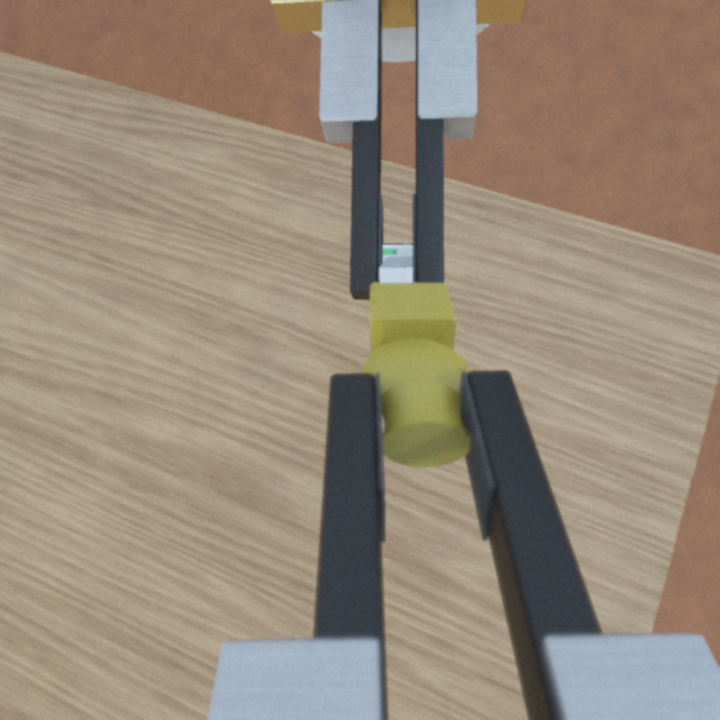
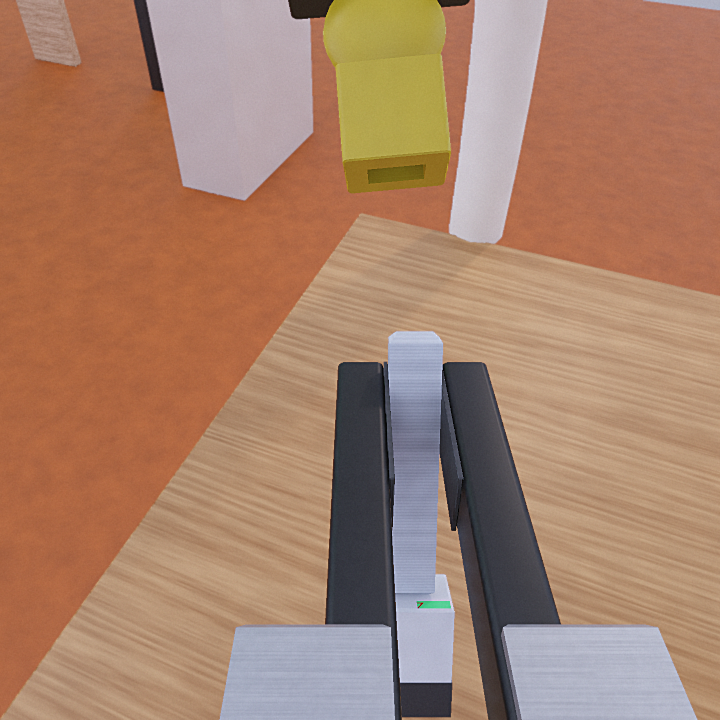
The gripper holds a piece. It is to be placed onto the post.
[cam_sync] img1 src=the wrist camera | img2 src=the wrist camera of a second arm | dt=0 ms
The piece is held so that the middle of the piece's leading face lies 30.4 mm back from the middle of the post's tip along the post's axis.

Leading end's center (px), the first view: [407, 308]
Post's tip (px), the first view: [395, 277]
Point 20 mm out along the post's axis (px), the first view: [394, 284]
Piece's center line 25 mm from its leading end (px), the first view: [414, 361]
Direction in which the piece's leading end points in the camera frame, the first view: [0.00, -0.56, 0.83]
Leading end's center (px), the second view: [396, 174]
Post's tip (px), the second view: [415, 332]
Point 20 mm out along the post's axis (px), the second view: [417, 230]
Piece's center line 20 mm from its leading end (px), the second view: [388, 78]
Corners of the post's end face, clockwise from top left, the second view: [396, 331], [433, 331], [434, 334], [396, 334]
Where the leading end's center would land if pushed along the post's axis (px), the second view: [394, 327]
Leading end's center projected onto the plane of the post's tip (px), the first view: [408, 294]
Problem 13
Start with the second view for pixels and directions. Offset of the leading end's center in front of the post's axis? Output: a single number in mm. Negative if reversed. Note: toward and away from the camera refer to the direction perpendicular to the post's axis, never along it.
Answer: -5
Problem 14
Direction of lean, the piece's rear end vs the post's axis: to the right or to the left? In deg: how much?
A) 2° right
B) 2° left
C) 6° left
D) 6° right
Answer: C
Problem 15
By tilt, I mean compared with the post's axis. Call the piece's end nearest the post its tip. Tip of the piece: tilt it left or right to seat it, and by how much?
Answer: Left by 6°
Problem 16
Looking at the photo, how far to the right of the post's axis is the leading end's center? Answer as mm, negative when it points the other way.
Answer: -4
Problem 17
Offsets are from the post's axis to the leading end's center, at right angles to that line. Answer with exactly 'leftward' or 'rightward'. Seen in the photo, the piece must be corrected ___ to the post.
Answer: rightward
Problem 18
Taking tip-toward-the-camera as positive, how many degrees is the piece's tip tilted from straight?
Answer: 21 degrees
